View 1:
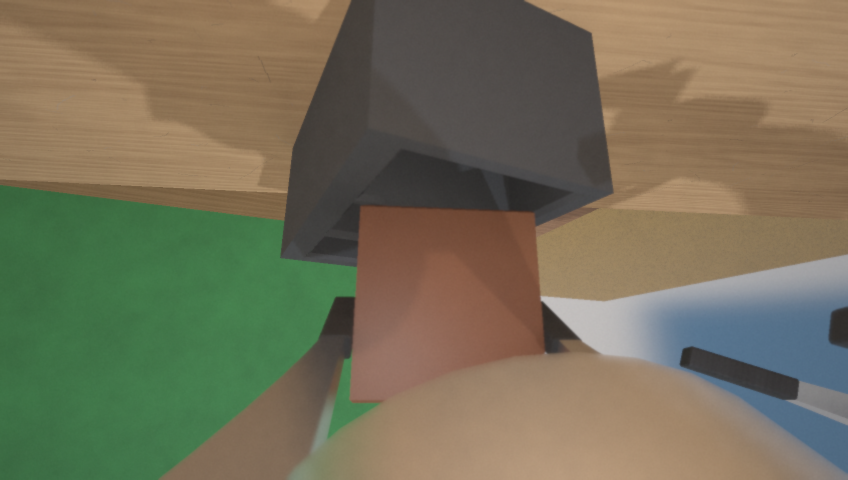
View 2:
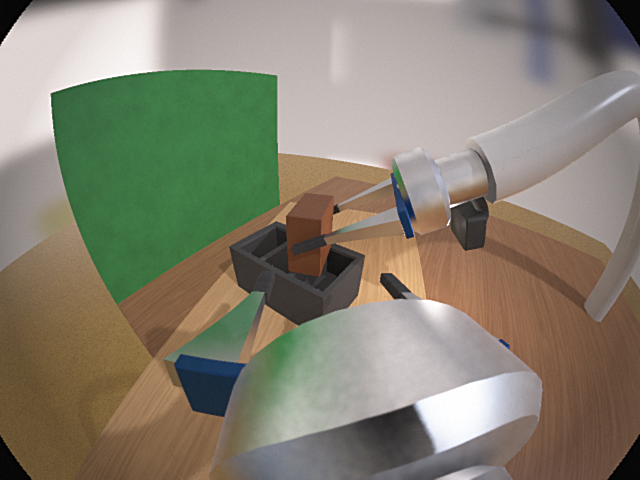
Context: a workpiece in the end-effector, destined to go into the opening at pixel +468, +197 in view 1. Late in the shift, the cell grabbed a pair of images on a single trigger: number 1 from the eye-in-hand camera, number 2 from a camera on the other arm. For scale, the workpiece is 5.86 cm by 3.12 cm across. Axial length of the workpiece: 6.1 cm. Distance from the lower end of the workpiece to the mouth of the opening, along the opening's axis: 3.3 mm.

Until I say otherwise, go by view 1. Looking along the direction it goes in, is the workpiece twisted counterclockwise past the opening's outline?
Yes.
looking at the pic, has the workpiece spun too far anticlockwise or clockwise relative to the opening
anticlockwise
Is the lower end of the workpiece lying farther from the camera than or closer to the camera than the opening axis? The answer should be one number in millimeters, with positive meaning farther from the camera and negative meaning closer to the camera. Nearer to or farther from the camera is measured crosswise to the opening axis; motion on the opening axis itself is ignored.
+15.2
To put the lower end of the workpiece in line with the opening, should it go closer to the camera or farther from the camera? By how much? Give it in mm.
Closer, 15.2 mm
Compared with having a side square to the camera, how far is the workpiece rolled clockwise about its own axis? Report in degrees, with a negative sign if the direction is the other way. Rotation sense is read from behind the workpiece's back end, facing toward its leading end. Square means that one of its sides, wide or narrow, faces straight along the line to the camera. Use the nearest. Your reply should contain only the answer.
+7
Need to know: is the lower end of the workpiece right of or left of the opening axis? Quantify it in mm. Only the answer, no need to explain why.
Left, 9.1 mm
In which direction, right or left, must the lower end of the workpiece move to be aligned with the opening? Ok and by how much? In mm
Right, 9.1 mm
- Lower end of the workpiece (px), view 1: (442, 222)
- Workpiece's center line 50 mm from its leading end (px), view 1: (443, 363)
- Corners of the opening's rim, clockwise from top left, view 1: (404, 153), (577, 196), (510, 227), (362, 199)
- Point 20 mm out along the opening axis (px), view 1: (469, 255)
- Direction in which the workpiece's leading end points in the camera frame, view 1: [0.01, -0.95, 0.30]
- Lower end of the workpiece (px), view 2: (311, 257)
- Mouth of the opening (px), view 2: (325, 266)
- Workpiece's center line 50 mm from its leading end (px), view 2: (312, 215)
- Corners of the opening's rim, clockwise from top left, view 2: (292, 275), (327, 247), (354, 258), (322, 289)
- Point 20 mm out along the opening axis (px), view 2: (326, 250)
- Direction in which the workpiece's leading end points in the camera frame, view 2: [-0.03, 0.85, 0.52]
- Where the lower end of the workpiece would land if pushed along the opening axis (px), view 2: (311, 260)
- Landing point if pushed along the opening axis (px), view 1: (442, 214)
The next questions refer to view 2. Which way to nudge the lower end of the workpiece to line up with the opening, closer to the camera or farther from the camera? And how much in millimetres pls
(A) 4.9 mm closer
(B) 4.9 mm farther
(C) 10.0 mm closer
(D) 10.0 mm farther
C
